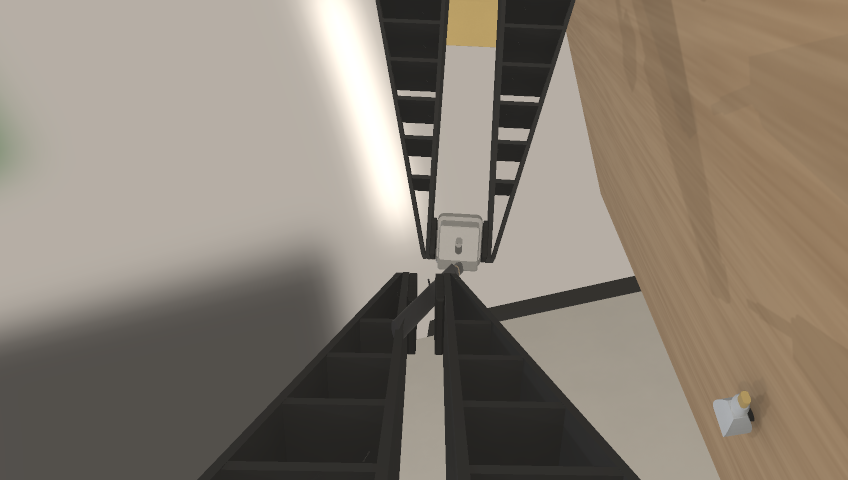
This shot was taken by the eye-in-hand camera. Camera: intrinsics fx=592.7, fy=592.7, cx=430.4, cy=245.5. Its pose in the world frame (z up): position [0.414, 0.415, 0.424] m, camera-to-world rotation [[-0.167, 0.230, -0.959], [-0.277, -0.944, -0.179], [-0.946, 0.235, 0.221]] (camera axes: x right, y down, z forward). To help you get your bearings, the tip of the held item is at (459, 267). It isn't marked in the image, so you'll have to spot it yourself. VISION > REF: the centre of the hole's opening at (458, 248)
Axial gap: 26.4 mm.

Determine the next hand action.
Tilt the held item's tail end 8° right and 5° down in the image, pivoting on its tip. Roll it 16° clockwise, as seen from its tail end. Move the held item 1 mm left and 1 mm up in the image. Then push it straight in.
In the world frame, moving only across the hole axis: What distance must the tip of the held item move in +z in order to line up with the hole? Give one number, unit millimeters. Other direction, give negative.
0
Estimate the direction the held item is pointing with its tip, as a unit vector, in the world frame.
[-0.99, -0.12, 0.01]
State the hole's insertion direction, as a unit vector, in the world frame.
[-0.99, 0.00, 0.11]
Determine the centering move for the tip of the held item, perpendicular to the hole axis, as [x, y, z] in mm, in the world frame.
[0.1, 1.0, 0.5]
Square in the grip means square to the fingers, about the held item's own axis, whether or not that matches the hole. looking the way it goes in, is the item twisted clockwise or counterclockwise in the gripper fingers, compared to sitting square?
counterclockwise
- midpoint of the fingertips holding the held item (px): (426, 299)
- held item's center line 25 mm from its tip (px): (447, 280)
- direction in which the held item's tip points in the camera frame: [0.19, -0.11, 0.97]
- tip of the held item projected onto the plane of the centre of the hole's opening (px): (460, 251)
